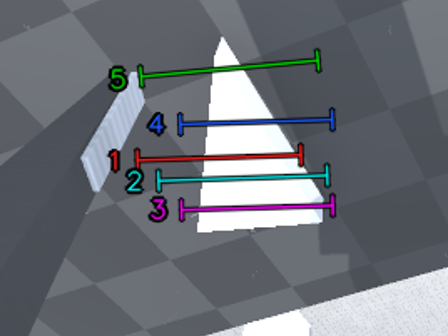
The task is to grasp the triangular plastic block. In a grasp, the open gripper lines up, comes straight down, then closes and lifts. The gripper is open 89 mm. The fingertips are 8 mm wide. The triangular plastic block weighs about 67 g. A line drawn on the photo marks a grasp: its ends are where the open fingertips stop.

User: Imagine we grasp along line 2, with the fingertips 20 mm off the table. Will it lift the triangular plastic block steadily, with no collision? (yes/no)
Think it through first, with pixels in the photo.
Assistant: Open fingertips: (158, 180) and (327, 175)
Way in: clear.
Between the pads: nothing. They close 3 mm short of it.
Answer: no
